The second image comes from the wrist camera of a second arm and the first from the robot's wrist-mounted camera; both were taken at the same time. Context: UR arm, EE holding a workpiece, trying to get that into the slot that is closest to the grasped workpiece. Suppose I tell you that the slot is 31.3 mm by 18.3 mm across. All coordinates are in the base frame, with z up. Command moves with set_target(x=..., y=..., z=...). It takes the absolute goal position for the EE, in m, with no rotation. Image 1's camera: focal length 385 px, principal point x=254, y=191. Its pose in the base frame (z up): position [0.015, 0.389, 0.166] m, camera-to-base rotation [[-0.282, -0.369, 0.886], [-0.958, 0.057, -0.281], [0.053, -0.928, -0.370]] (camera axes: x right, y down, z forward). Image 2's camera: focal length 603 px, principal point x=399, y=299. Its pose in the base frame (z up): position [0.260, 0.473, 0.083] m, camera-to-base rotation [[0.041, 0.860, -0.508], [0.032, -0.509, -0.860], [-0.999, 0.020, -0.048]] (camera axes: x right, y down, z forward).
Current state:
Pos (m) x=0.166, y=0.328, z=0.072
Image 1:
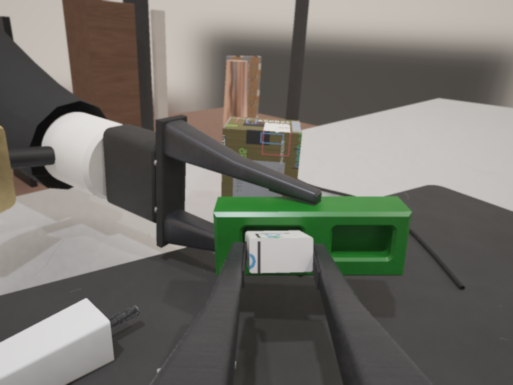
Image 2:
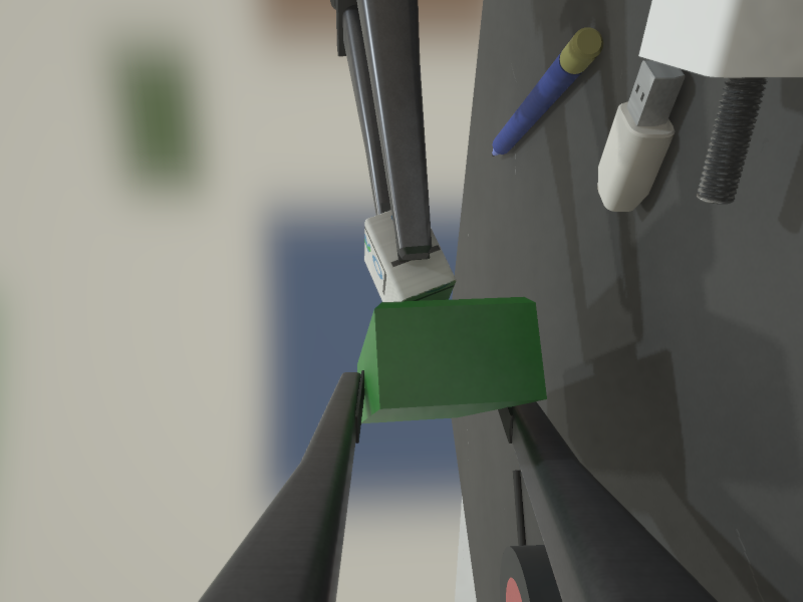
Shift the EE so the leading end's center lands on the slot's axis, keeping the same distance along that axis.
set_target(x=0.166, y=0.328, z=0.071)
